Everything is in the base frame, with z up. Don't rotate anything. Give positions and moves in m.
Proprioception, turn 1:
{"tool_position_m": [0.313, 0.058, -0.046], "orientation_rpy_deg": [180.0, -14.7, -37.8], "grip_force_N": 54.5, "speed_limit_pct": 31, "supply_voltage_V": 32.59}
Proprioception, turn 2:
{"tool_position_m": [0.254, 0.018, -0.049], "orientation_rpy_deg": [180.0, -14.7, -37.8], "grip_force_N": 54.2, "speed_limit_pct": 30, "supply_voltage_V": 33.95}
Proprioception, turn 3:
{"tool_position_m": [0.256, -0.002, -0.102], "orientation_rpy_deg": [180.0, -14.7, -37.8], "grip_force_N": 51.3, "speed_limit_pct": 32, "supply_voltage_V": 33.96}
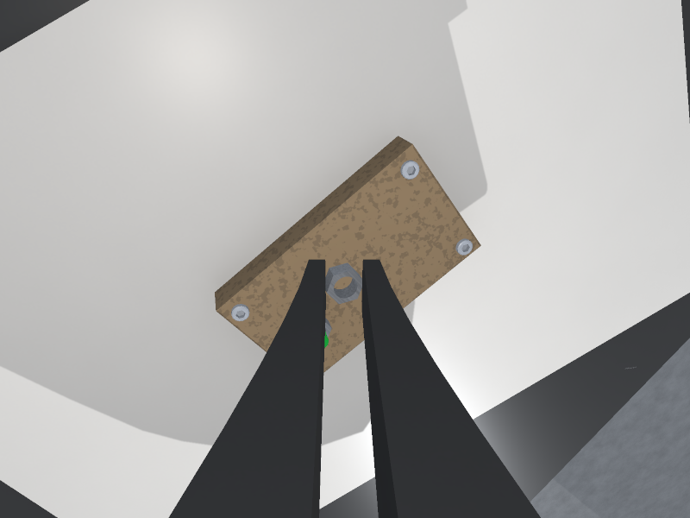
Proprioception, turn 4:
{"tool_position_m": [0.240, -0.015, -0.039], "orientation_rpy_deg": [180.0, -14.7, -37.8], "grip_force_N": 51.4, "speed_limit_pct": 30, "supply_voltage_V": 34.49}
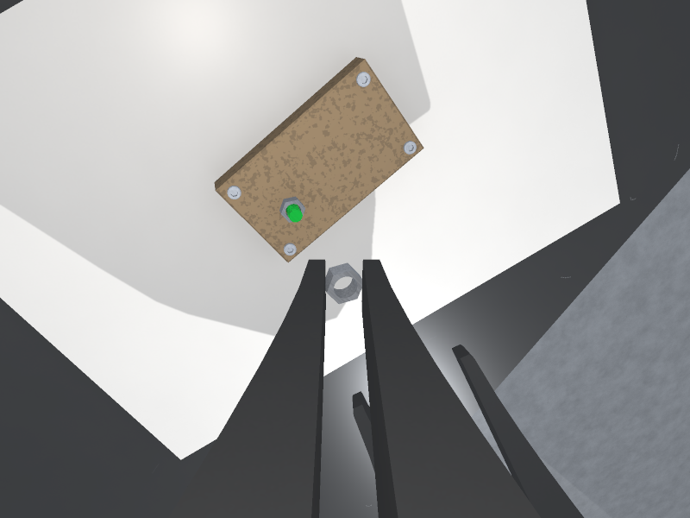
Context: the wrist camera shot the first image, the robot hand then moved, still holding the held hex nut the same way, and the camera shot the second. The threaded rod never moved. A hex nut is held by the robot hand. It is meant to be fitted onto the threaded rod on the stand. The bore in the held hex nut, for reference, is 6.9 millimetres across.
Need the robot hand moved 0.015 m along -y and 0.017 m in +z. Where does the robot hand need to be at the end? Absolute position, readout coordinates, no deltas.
[0.240, -0.030, -0.022]
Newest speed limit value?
30%
